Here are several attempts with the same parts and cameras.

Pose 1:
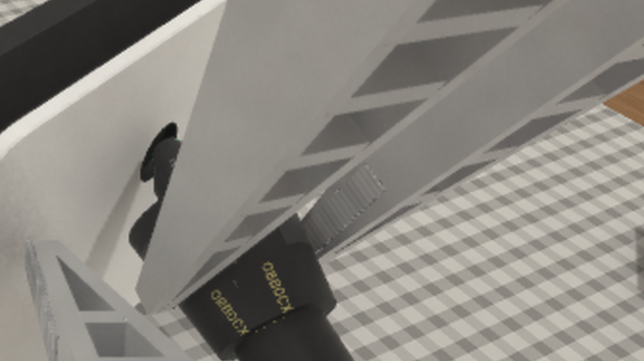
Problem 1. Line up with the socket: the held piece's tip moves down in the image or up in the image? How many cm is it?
0.17 cm down
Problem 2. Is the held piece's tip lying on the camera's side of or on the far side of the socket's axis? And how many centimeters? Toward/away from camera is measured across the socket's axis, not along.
0.65 cm to the camera's side
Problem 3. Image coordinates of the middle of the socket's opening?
x=159, y=152

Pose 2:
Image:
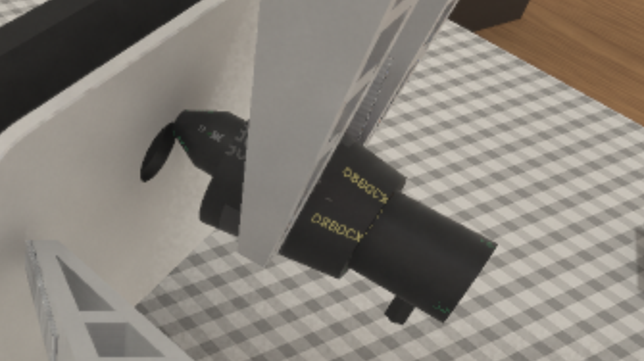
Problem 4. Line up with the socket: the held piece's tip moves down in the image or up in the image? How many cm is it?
0.74 cm down
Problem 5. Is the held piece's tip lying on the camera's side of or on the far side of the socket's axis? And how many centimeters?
0.06 cm to the far side
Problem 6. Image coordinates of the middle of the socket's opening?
x=159, y=152

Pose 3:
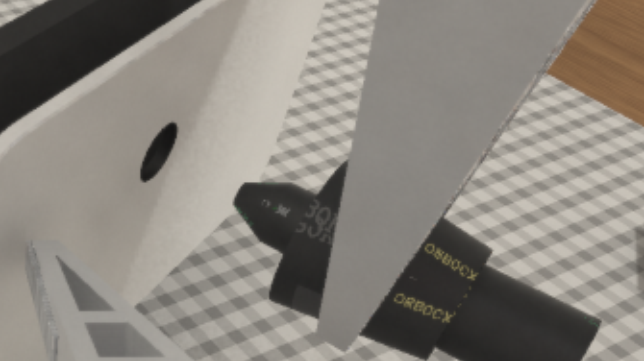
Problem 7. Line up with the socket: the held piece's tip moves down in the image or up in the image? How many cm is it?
0.00 cm
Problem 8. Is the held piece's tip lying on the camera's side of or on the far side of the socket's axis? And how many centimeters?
0.00 cm
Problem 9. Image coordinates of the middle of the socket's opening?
x=159, y=152

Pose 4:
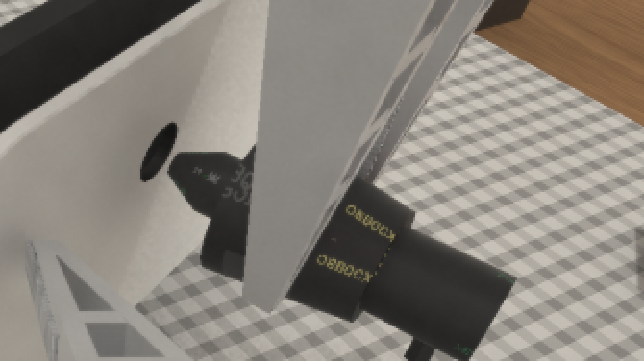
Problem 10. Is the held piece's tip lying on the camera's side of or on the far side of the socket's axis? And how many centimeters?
0.50 cm to the camera's side
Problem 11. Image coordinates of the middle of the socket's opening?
x=159, y=152

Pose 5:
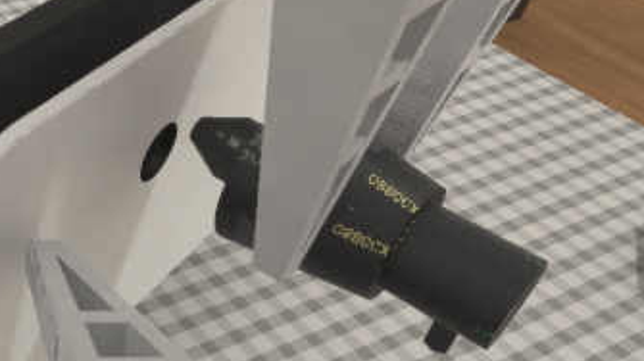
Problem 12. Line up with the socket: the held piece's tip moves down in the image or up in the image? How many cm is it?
0.75 cm down
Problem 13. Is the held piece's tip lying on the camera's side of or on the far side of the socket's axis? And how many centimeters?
0.91 cm to the camera's side
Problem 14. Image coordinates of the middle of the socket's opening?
x=159, y=152

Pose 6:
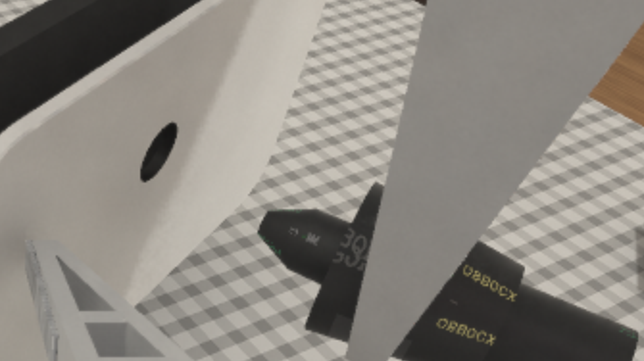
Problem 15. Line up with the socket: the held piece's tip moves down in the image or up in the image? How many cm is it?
0.27 cm up
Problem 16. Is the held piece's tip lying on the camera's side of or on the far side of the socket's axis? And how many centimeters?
0.20 cm to the far side
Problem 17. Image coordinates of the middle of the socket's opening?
x=159, y=152

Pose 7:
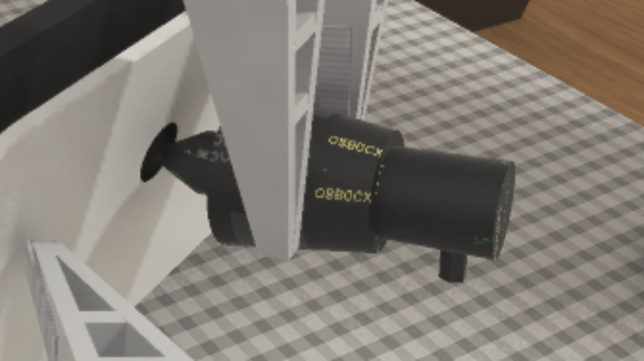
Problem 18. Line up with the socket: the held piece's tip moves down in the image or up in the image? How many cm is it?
0.01 cm down
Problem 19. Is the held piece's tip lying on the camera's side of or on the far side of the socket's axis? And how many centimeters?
0.01 cm to the camera's side
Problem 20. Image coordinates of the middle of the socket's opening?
x=159, y=152

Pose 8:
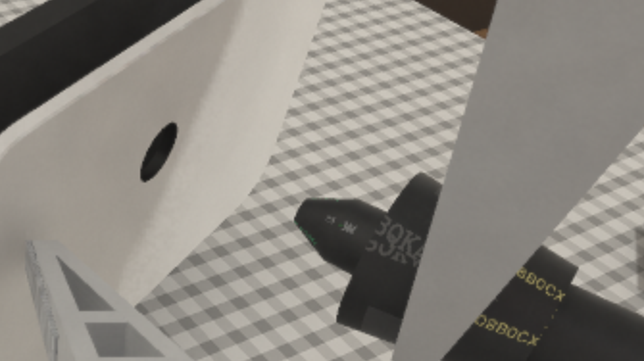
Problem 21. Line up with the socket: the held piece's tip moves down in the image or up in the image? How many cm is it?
0.23 cm down
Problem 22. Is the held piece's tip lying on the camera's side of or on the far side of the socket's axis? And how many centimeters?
0.20 cm to the camera's side
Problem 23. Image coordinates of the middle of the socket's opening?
x=159, y=152
